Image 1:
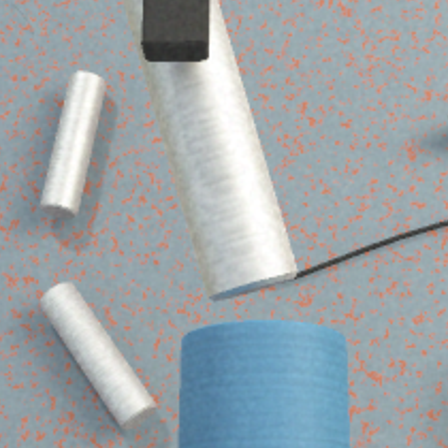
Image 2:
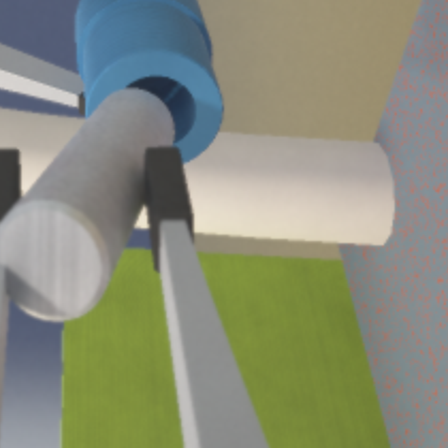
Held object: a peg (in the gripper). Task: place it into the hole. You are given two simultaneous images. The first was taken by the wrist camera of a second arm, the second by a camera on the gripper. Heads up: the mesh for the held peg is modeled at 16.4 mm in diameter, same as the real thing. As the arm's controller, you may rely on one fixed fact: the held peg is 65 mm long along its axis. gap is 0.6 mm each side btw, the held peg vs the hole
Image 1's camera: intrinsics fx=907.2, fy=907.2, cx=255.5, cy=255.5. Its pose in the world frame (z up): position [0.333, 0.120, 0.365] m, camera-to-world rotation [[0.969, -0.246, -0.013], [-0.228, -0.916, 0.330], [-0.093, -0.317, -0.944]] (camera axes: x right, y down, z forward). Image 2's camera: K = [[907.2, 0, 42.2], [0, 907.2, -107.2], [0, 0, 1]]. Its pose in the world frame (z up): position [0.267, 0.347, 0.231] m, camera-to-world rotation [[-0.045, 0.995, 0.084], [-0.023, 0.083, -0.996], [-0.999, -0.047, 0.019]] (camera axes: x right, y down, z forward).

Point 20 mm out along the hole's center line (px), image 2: (164, 169)
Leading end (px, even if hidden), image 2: (134, 127)
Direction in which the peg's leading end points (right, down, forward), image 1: [0.28, 0.96, -0.08]

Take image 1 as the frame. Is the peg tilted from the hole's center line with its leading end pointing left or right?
Right

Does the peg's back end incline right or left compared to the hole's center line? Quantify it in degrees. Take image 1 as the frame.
Left, 16°

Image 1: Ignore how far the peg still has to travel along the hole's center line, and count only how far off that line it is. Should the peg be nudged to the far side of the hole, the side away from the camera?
Yes

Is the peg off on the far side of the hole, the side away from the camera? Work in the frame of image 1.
No
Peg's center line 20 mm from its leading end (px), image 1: (222, 180)

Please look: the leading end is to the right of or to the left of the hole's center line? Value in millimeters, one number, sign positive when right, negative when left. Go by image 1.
-1.6
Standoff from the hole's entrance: 7.9 mm
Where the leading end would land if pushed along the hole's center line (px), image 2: (131, 106)
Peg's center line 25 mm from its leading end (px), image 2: (109, 166)
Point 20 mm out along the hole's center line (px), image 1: (263, 234)

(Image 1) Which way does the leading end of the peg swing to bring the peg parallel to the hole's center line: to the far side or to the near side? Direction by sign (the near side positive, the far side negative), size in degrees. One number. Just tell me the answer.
15

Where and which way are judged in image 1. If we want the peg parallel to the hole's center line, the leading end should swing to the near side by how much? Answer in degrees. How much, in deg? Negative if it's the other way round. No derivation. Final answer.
15
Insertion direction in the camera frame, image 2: [0.02, -0.31, 0.95]
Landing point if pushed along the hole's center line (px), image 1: (254, 334)
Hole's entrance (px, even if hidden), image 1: (263, 340)
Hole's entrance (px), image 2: (154, 112)
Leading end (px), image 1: (254, 289)
